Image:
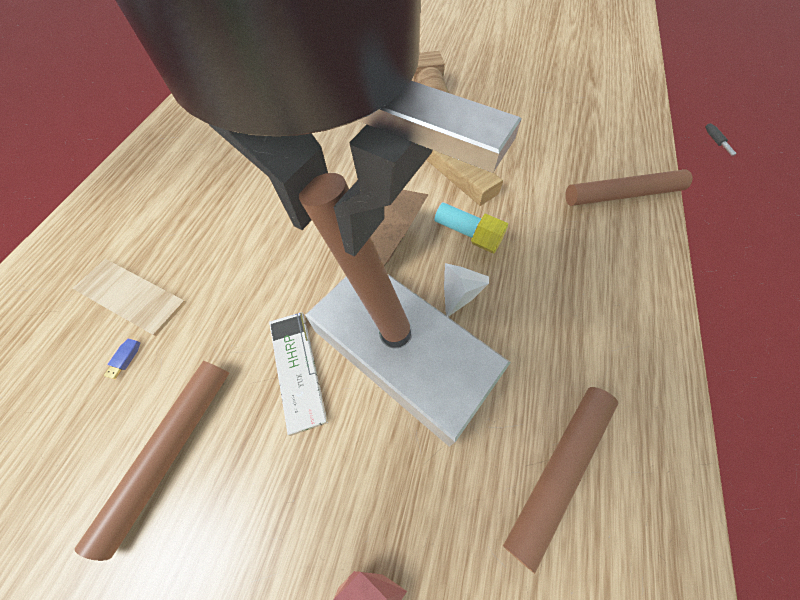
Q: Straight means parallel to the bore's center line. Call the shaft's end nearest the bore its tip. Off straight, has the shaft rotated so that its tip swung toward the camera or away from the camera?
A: Toward the camera
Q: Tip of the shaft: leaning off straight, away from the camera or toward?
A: Toward
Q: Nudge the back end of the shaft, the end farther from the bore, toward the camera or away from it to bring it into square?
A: Toward the camera
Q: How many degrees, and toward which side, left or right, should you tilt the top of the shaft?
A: 13 degrees, right
